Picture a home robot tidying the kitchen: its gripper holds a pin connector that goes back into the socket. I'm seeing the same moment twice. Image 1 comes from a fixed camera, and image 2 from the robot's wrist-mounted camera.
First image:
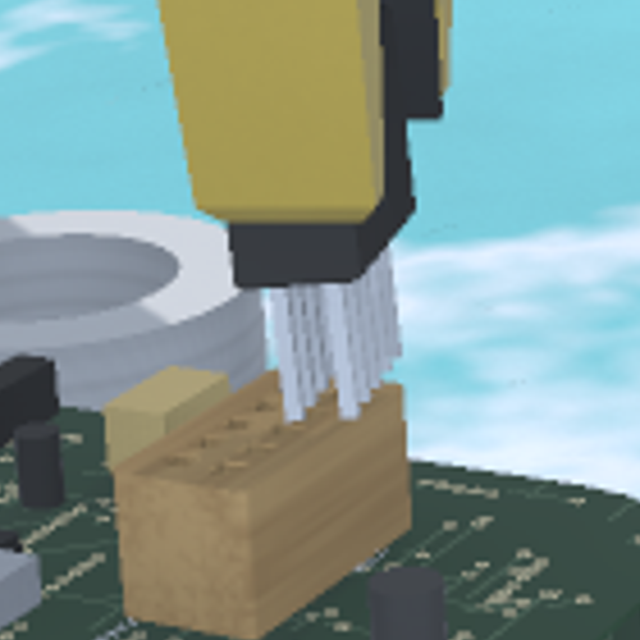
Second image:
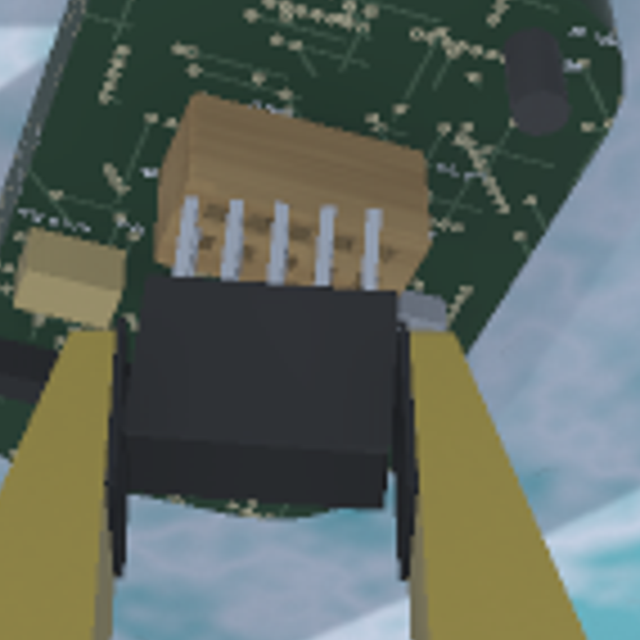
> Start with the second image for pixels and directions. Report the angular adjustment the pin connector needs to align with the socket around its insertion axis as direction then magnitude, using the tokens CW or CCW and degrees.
CW 19
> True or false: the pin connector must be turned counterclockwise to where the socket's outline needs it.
False
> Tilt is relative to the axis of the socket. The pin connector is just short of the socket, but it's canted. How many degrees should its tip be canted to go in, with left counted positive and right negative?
+5°
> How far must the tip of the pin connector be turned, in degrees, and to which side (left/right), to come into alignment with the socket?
5 degrees, left
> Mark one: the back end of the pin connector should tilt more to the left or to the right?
right
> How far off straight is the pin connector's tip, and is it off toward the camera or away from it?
4°, toward the camera
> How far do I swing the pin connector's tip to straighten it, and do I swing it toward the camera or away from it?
4°, away from the camera
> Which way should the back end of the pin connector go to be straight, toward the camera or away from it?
Toward the camera, by 4°.
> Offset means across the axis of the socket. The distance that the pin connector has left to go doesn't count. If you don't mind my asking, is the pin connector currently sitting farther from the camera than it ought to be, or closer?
closer
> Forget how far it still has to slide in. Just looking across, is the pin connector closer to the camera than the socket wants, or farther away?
closer
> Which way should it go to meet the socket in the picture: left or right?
Right
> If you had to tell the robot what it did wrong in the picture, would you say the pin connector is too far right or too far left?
I'd say it's too far left.
